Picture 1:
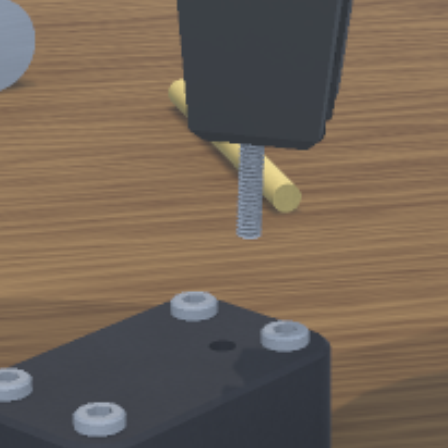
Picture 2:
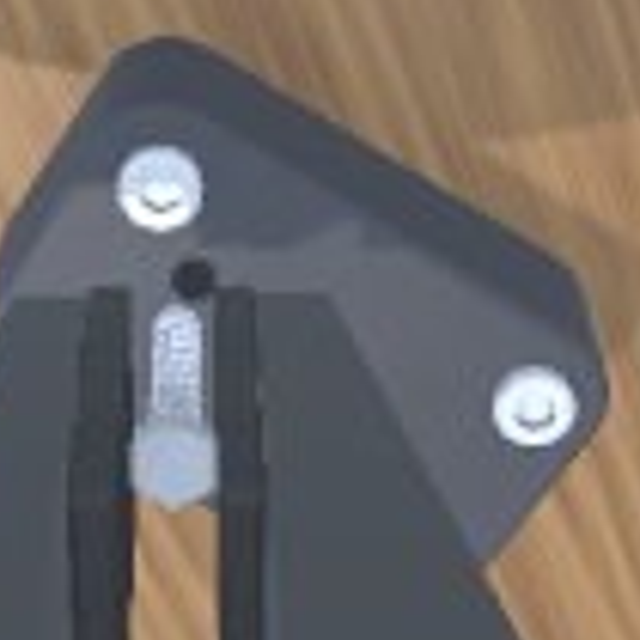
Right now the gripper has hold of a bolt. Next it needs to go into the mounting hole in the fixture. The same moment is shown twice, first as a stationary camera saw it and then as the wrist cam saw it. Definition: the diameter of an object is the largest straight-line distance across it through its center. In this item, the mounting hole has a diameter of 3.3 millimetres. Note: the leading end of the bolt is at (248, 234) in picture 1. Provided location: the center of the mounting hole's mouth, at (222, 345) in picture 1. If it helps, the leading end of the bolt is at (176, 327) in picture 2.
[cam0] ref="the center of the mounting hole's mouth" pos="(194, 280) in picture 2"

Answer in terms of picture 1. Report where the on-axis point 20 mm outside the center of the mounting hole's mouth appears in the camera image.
(219, 188)
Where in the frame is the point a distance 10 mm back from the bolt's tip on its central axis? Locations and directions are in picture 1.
(251, 155)
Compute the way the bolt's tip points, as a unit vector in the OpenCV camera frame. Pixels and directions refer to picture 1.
[-0.09, 0.91, 0.41]
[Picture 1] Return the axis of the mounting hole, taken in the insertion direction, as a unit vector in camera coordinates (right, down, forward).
[-0.03, 0.93, 0.38]
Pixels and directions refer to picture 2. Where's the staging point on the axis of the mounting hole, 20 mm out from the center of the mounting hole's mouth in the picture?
(184, 416)
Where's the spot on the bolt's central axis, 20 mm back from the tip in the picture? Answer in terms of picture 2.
(173, 467)
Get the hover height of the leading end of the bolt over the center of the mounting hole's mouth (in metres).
0.014 m
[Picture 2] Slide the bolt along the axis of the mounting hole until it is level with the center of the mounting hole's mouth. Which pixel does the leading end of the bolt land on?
(184, 236)
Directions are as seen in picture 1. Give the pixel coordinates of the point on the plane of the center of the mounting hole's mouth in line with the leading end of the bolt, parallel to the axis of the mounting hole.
(250, 345)
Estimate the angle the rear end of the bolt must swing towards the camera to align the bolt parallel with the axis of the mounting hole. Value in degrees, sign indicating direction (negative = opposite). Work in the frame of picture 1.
-2
